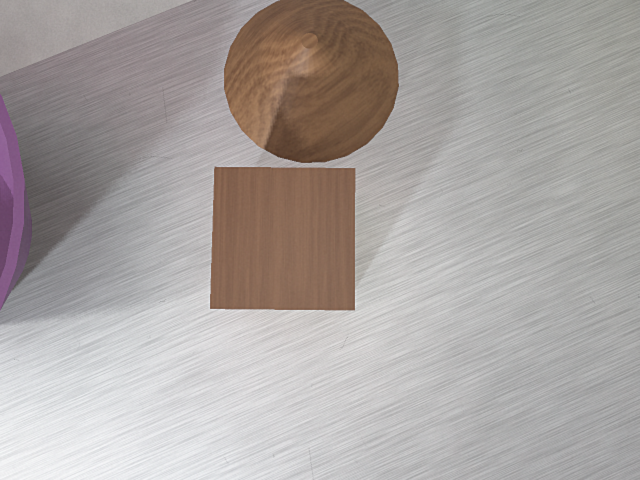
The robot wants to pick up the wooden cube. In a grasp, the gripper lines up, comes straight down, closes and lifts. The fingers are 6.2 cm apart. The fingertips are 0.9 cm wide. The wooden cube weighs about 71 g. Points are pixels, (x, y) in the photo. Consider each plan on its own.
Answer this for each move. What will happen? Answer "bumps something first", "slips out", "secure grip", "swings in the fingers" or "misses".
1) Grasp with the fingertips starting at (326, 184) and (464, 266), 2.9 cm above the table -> bumps something first
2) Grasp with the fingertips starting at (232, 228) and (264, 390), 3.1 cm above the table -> bumps something first
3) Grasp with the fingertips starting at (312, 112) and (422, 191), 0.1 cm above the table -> bumps something first
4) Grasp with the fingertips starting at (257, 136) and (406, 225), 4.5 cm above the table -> slips out
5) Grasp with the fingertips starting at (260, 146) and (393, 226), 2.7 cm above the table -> slips out
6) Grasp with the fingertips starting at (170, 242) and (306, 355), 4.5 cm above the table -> slips out
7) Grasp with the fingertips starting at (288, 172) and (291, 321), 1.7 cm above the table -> secure grip
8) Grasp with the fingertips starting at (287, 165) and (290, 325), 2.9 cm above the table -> secure grip
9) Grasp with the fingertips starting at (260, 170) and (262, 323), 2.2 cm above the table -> secure grip
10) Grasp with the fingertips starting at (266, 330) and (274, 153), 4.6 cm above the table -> secure grip
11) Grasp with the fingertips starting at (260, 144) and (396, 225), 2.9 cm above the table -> slips out
